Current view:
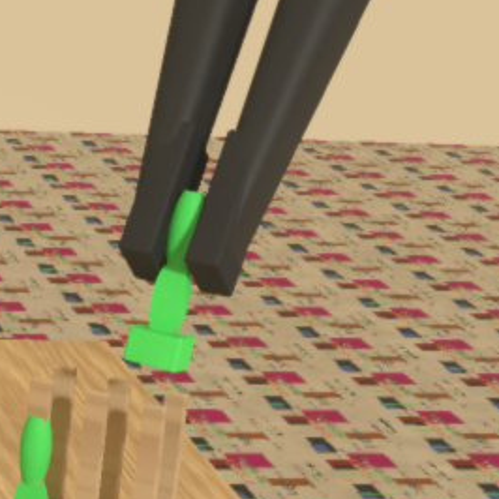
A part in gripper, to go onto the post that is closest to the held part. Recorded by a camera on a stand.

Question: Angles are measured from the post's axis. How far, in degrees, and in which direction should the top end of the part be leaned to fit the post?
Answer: 6° to the left
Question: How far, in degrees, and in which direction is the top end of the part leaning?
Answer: 6° to the right
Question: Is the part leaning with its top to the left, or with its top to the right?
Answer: Top to the right
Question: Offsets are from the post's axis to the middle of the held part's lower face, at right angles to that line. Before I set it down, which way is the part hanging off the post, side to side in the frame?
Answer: Left
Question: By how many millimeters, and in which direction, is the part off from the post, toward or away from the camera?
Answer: 3.1 mm toward the camera
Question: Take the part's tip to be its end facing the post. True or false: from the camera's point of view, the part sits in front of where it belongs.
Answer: True
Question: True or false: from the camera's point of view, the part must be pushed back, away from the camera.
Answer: True
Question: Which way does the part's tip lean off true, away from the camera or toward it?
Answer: Toward
